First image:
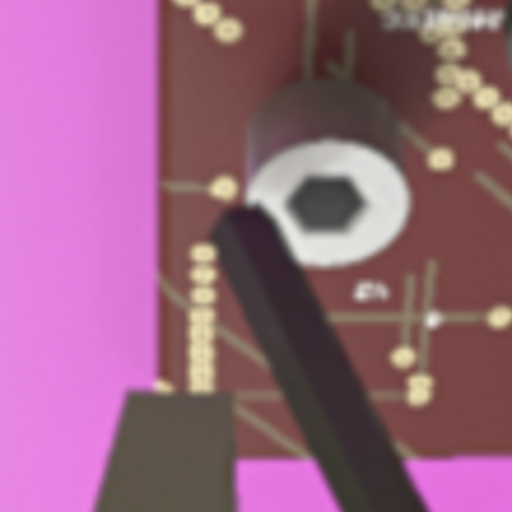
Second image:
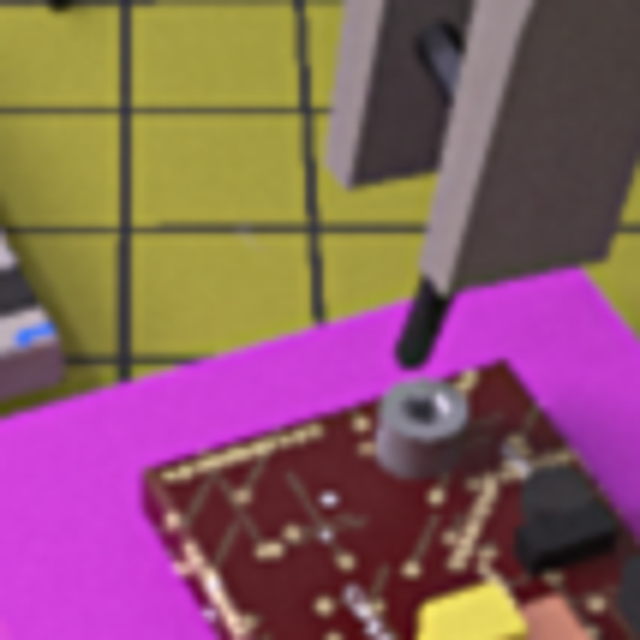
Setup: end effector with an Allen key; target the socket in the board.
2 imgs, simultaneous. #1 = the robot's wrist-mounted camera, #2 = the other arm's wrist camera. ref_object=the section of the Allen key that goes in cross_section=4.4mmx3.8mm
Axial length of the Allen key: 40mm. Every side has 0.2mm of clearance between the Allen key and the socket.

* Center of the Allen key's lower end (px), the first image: x=241, y=226
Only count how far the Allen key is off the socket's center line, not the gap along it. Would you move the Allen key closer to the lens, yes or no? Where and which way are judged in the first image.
No
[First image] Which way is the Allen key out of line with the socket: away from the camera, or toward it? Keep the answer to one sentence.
It is out of line toward the camera.
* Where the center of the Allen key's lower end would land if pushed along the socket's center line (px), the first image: x=240, y=195
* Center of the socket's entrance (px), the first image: x=327, y=204
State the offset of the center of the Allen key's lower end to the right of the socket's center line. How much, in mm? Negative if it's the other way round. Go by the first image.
-5.1
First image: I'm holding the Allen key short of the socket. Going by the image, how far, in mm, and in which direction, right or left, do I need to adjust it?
5.1 mm, right
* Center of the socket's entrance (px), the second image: x=424, y=407
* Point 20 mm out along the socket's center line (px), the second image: x=442, y=263
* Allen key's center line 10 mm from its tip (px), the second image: x=431, y=306
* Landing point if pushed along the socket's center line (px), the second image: x=408, y=376
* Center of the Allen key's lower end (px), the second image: x=411, y=357
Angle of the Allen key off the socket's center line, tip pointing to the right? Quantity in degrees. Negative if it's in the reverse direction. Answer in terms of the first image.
-17.2
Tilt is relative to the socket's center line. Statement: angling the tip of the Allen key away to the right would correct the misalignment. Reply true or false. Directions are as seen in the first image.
true
